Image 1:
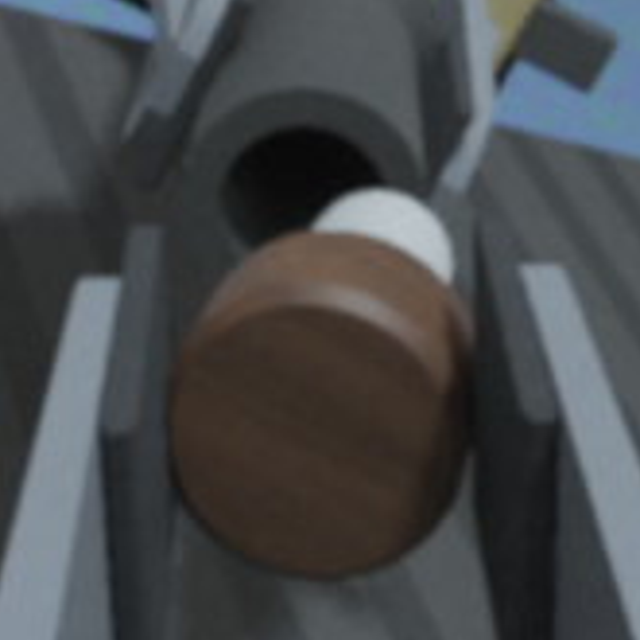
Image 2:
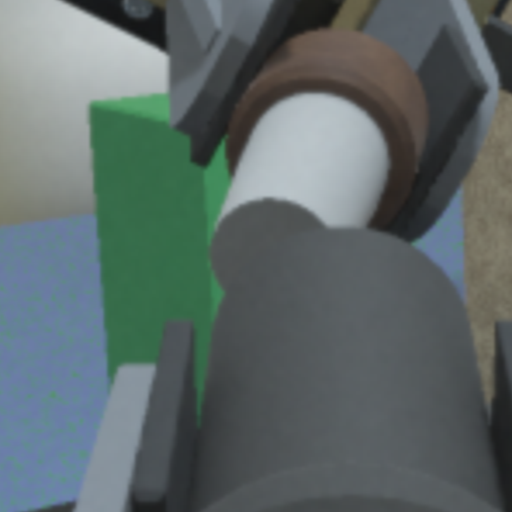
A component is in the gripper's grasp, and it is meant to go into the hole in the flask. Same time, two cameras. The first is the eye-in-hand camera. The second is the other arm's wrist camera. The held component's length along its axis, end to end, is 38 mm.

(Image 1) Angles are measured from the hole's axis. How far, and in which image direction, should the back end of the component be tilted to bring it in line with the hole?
7.0° to the right
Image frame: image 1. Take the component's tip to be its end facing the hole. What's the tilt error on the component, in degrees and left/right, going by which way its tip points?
7.0° right
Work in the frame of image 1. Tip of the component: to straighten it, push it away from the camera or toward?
Toward
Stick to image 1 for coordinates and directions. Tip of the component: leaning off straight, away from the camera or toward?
Away
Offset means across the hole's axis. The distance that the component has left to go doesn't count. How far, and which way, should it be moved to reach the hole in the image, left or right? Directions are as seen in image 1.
6.4 mm left
